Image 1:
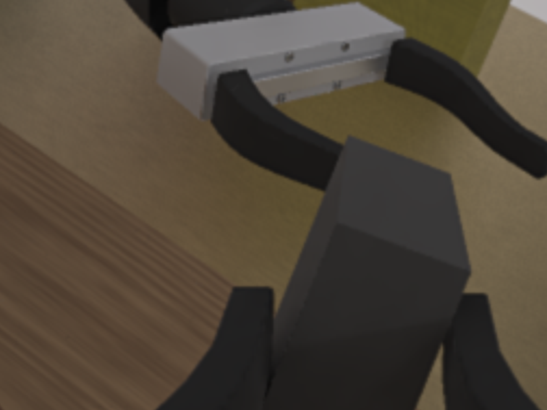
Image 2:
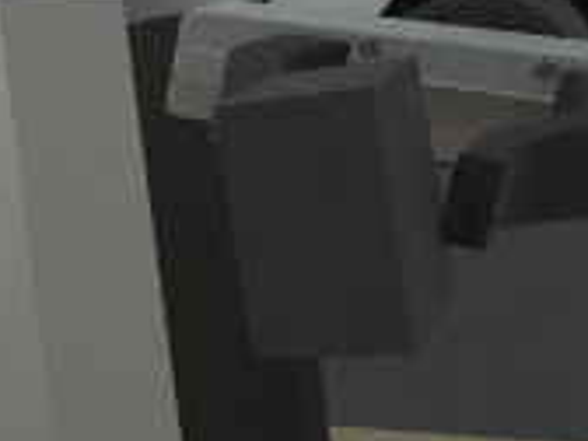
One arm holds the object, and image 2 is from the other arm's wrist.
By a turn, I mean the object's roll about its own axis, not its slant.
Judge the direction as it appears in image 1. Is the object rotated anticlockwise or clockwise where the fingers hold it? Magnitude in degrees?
19° clockwise
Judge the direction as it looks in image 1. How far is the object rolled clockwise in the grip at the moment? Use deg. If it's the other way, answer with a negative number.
19
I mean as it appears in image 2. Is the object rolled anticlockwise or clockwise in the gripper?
anticlockwise
